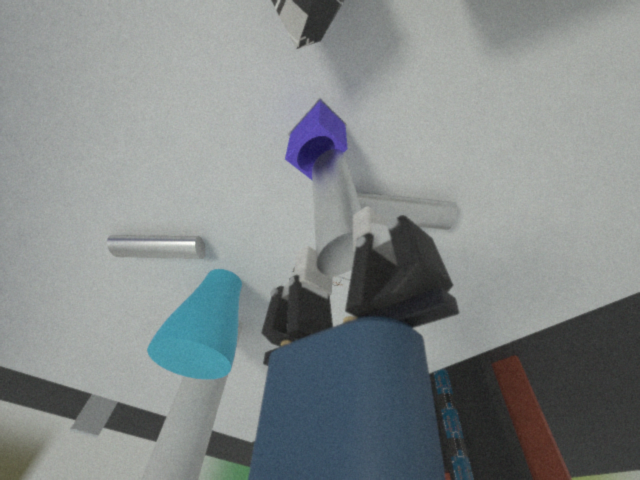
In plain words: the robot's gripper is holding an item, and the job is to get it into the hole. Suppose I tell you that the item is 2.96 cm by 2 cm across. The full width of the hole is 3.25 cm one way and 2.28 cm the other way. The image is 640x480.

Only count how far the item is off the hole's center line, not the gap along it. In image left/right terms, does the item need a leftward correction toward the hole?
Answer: Yes

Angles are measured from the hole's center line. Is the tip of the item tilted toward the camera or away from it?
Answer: away

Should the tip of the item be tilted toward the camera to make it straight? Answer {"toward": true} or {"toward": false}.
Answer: {"toward": true}

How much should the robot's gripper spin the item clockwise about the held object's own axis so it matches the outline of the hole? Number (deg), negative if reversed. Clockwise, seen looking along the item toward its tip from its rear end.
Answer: 0.2

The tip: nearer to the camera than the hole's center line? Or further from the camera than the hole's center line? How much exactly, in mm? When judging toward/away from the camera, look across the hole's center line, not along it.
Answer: 7.7 mm further
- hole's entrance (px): (315, 154)
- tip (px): (328, 166)
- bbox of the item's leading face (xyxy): [311, 148, 345, 182]
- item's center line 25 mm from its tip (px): (331, 181)
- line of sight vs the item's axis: 23.3 deg
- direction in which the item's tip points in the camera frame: [-0.05, -0.59, 0.81]
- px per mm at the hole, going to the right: 1.4
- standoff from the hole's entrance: 2.3 mm
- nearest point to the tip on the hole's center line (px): (315, 156)
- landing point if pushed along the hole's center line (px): (328, 164)
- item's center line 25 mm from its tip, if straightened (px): (328, 185)
